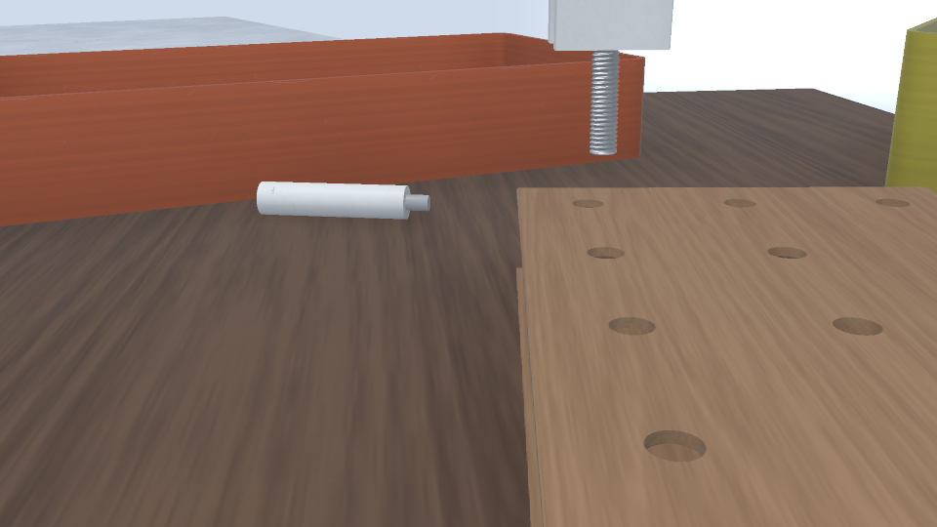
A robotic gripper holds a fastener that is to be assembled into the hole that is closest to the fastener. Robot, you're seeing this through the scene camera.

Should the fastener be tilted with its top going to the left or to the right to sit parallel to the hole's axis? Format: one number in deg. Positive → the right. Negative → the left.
0
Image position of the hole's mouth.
(588,203)
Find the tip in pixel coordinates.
(603,152)
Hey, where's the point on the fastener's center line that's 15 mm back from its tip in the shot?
(605,81)
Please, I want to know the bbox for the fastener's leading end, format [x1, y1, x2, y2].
[589, 149, 616, 155]
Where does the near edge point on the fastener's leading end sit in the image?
(603,155)
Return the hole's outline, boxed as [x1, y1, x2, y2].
[572, 199, 604, 207]
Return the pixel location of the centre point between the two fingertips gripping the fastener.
(606,45)
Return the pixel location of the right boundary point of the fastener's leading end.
(616,152)
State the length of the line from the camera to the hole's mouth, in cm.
20.0 cm
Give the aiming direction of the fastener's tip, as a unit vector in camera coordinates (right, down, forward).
[0.01, 0.95, 0.32]
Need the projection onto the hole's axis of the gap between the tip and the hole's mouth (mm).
11.3
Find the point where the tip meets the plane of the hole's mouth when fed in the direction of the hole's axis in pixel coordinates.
(601,203)
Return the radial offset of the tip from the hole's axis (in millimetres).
2.8
